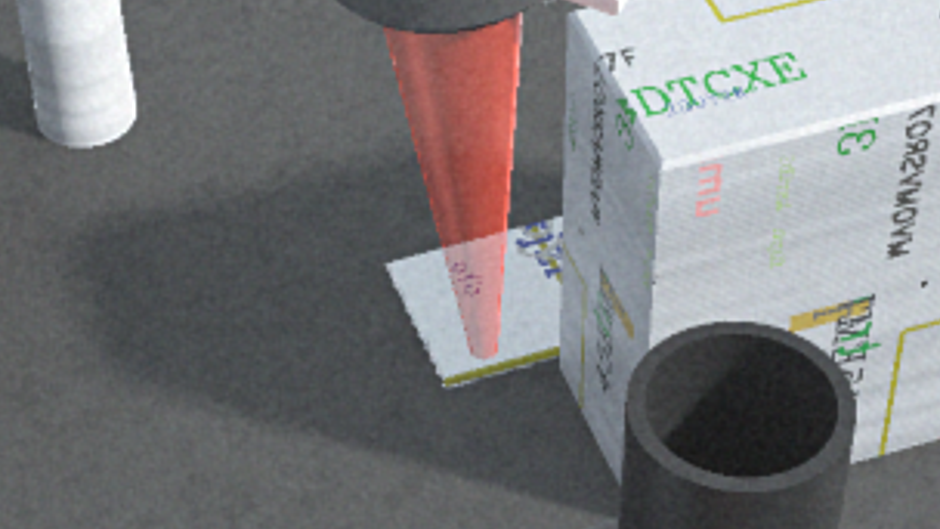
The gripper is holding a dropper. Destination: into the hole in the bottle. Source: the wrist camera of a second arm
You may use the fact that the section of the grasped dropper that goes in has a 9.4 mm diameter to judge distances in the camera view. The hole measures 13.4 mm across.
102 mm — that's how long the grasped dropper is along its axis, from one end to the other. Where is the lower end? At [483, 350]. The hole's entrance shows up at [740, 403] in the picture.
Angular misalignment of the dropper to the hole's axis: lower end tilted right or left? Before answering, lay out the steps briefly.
Lower end at [483, 350]
20 mm back along its center line: [461, 114]
If it were straight, that would be at [482, 132]
The difference has a component of 22.4 px left
At about 15.87 px/mm, that's 22.4 / 15.87 = 1.4 mm
Its rear end leans asin(1.4 / 20) = 4° that way, so its lower end points right
So: right
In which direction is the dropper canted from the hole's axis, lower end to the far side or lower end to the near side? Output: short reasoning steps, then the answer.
If it were straight, the dropper would be seen about 43° from end-on
It's seen about 48° from end-on
Its rear end leans 48 - 43 = 5° to the far side, so its lower end points to the near side
So: near side
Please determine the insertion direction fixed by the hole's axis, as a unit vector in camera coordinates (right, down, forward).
[0.03, 0.68, 0.74]
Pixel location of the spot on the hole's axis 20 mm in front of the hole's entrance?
[763, 193]
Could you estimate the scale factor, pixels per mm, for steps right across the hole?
14.5
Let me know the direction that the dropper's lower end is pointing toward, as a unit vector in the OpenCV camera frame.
[0.09, 0.74, 0.67]
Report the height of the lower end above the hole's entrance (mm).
4.5 mm
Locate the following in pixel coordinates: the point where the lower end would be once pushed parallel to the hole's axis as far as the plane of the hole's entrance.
[484, 394]
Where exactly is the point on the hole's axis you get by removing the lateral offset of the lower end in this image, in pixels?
[745, 360]
